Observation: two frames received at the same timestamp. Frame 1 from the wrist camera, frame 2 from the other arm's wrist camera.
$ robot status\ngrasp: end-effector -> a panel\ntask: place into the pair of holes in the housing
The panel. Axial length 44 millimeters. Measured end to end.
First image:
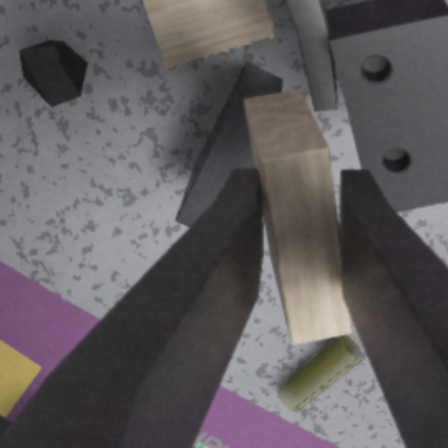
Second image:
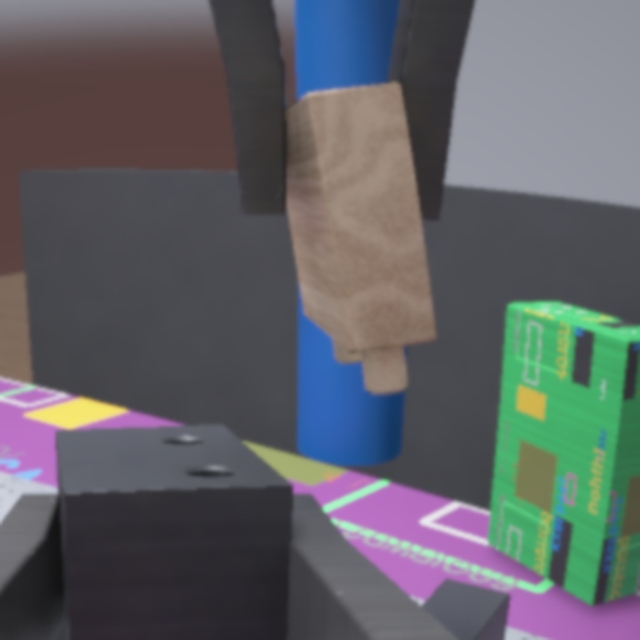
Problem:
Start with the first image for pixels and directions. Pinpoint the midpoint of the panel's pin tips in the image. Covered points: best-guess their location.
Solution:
(279, 165)
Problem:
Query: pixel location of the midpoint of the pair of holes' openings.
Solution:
(387, 117)
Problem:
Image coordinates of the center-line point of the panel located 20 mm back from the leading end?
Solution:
(291, 200)
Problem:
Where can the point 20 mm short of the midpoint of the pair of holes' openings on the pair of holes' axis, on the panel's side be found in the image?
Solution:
(395, 153)
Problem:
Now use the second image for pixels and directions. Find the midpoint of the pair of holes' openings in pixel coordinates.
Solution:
(196, 454)
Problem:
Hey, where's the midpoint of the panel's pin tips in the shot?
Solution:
(369, 374)
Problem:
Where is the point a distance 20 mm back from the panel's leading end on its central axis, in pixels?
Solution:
(351, 251)
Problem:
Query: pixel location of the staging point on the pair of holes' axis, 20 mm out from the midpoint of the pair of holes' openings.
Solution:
(196, 327)
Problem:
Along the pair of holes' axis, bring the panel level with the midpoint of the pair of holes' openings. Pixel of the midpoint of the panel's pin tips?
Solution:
(366, 450)
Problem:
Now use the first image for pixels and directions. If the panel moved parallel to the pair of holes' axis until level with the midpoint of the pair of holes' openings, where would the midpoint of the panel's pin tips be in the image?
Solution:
(281, 142)
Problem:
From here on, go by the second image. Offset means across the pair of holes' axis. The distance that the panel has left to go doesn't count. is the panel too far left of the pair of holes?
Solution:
no
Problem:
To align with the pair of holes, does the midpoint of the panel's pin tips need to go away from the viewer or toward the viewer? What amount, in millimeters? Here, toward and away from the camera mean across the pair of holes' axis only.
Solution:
7.3 mm toward
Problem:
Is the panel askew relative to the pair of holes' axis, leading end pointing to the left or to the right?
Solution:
right
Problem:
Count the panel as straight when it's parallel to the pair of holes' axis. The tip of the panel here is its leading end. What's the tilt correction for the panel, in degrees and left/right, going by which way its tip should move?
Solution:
9° left
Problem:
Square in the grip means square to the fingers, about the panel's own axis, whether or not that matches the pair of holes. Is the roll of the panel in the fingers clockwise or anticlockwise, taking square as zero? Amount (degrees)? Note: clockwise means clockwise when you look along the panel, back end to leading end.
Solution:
8 degrees anticlockwise
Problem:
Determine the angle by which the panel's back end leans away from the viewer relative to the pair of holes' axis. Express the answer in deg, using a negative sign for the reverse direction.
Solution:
-5
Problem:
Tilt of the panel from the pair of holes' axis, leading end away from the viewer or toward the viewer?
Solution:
away
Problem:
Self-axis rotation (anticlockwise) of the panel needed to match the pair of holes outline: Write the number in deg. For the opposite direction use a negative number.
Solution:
7
